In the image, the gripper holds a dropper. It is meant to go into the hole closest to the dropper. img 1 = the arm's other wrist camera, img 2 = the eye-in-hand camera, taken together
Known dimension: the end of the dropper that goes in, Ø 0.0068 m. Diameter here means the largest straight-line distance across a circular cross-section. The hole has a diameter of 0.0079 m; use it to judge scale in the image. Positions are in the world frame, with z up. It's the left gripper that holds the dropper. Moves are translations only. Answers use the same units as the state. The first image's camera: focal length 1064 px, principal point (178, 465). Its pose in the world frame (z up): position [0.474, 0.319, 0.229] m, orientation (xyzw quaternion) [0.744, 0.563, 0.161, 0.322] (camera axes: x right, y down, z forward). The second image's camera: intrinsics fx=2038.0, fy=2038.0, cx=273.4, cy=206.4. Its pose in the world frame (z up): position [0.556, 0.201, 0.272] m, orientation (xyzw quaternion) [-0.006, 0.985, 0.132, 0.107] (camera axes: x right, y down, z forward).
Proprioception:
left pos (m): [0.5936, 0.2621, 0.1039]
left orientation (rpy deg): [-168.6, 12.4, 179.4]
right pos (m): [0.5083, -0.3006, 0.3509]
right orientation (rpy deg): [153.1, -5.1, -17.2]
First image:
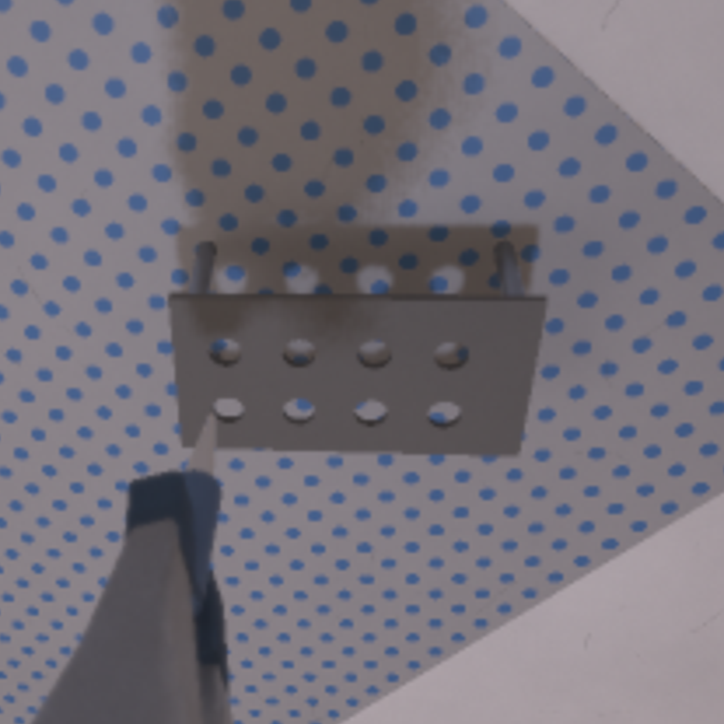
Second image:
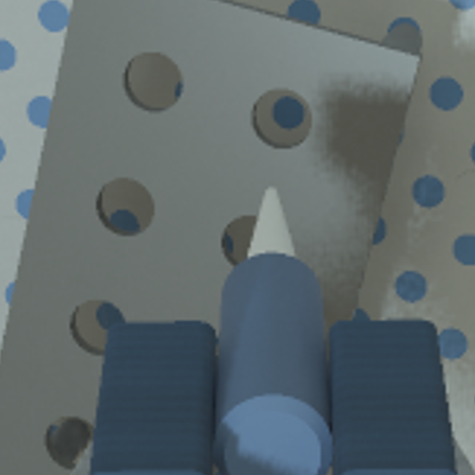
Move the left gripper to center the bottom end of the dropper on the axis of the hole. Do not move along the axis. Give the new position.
[0.5989, 0.2606, 0.1039]
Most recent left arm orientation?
[-168.6, 12.4, 179.4]
